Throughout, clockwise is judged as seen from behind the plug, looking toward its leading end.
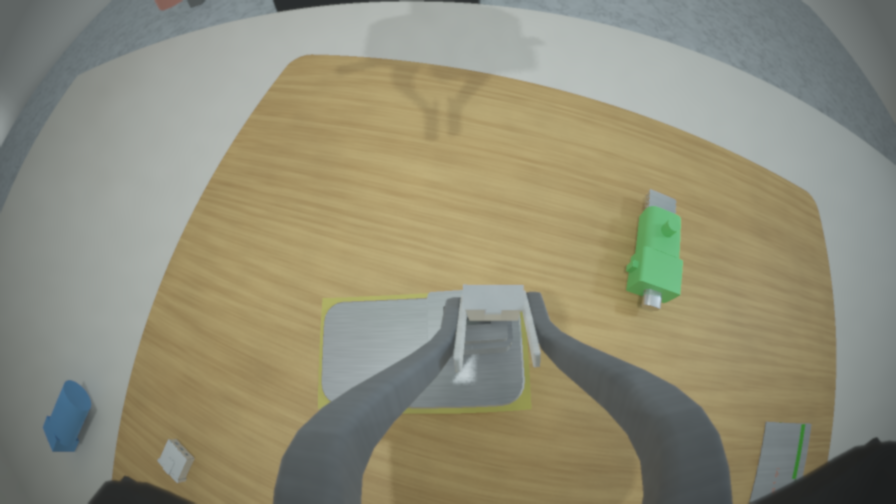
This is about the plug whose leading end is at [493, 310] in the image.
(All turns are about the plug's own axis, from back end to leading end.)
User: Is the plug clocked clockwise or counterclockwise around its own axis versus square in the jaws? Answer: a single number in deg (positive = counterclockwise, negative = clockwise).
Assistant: -4
